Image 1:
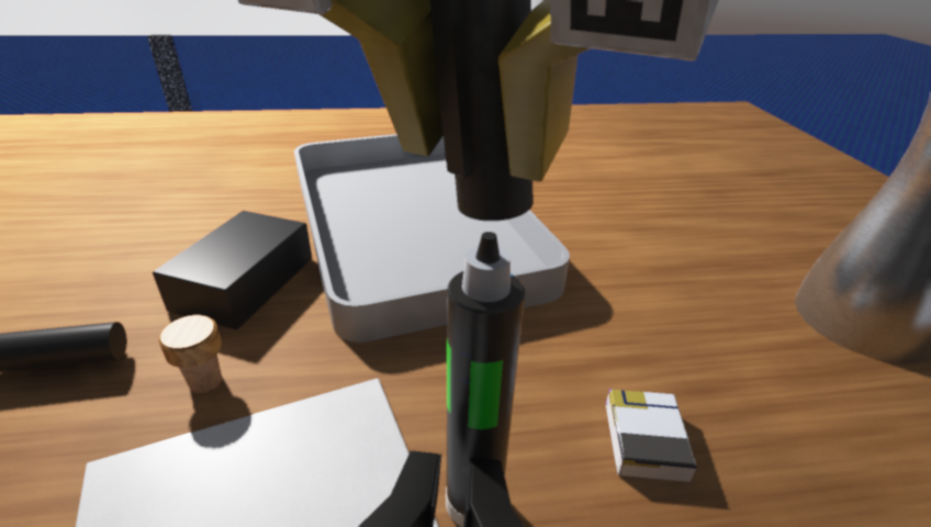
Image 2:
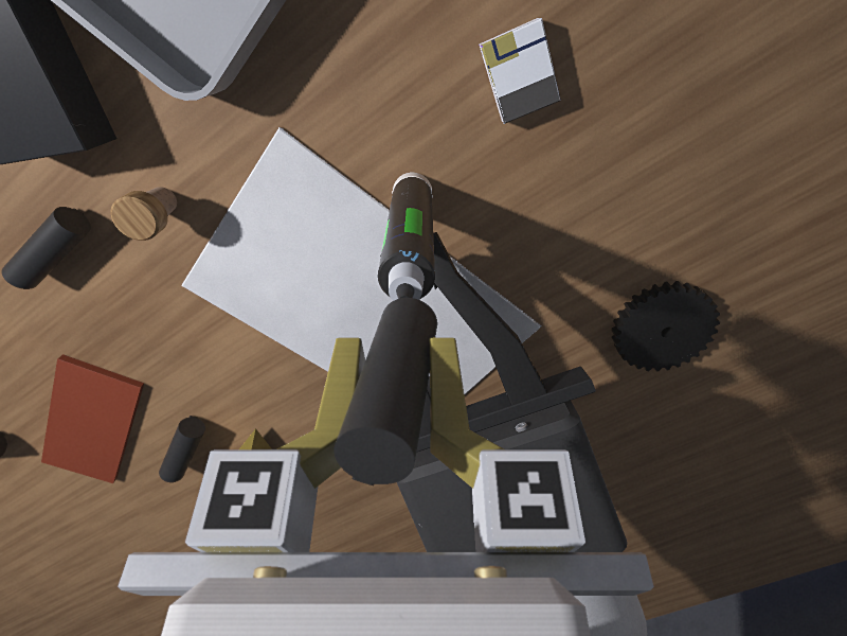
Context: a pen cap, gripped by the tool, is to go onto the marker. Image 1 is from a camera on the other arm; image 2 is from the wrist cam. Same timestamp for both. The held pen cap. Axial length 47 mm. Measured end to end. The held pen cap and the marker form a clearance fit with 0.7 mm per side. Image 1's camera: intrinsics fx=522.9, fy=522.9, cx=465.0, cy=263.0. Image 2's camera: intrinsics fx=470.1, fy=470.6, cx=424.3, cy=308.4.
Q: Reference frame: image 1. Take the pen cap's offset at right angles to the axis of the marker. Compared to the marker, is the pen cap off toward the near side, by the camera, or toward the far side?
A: Toward the near side, 2.0 mm.
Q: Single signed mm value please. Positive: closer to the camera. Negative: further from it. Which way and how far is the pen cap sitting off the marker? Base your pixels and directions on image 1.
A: 2.0
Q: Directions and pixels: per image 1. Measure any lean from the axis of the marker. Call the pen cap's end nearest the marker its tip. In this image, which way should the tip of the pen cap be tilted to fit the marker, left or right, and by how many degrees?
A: Left, 6 degrees
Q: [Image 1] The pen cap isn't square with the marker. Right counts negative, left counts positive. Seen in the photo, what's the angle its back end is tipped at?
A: 6°
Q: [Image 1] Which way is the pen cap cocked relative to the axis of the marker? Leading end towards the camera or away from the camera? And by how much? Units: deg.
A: towards, 3 deg
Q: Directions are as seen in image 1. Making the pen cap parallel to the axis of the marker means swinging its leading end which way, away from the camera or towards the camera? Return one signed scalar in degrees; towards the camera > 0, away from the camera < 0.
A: -3
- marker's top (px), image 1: (489, 235)
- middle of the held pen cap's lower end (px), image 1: (495, 205)
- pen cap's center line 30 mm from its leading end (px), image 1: (487, 46)
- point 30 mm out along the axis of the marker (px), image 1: (497, 94)
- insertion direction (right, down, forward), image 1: [-0.02, 0.83, 0.56]
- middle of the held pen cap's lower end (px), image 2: (409, 321)
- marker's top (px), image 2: (404, 300)
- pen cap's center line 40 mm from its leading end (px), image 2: (381, 429)
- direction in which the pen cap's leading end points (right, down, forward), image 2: [0.11, -0.52, 0.85]
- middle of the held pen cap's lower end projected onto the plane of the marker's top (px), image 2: (410, 305)
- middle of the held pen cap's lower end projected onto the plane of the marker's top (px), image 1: (493, 240)
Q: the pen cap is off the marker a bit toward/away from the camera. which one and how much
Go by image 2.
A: away, 1.4 mm
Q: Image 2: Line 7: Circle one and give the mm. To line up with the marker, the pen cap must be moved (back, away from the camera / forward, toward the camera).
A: Forward, toward the camera, 1.4 mm
